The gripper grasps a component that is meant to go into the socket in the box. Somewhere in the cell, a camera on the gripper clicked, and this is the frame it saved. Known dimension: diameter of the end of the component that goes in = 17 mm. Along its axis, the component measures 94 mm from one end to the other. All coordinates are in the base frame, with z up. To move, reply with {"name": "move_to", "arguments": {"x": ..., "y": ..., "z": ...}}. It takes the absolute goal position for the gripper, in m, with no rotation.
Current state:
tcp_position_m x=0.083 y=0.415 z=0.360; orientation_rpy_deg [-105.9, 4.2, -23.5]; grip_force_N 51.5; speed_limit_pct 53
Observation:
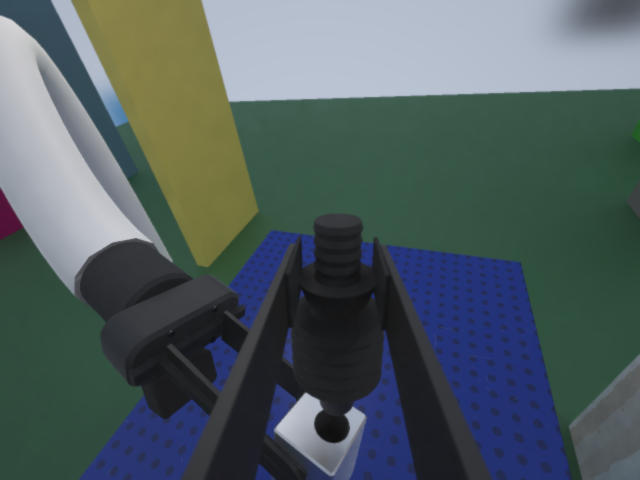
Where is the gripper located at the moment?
x=0.083 y=0.415 z=0.360
